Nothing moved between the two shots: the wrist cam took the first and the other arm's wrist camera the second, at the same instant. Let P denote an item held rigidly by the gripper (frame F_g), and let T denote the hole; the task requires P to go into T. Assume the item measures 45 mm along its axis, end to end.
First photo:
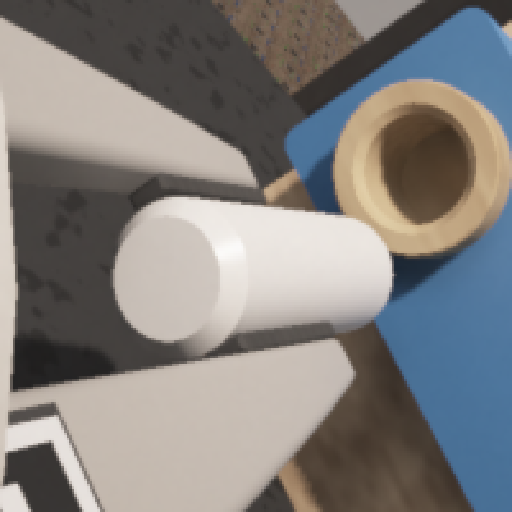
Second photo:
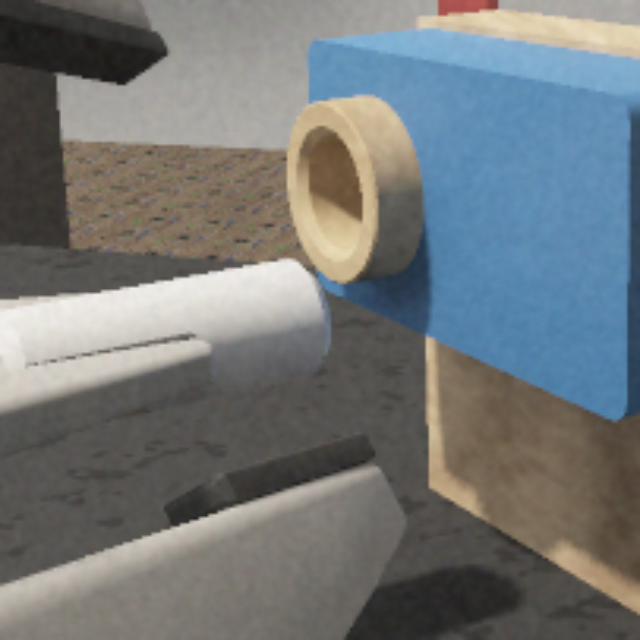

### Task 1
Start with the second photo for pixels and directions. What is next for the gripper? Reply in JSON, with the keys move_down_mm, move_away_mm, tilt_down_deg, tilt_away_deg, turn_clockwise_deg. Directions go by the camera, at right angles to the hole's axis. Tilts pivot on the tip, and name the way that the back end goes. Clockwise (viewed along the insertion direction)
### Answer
{"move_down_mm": -16.8, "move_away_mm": 5.8, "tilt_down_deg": 0, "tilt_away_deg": 0, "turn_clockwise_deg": 0}
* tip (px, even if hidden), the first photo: (343, 274)
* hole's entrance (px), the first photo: (412, 168)
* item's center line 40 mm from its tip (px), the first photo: (195, 277)
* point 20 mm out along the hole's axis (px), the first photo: (363, 154)
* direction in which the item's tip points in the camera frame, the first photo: [0.38, -0.01, 0.93]
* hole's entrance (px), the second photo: (328, 193)
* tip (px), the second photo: (309, 315)
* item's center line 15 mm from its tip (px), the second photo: (212, 335)
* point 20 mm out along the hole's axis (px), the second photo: (204, 213)
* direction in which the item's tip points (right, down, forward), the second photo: [0.86, -0.16, 0.49]
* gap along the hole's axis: 10 mm
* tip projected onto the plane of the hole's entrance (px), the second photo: (367, 304)
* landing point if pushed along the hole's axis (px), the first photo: (367, 273)
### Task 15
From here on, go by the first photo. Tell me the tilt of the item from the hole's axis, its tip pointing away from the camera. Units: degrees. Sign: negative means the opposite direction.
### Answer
0
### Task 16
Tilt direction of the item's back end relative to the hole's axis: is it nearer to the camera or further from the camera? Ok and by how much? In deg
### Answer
0°
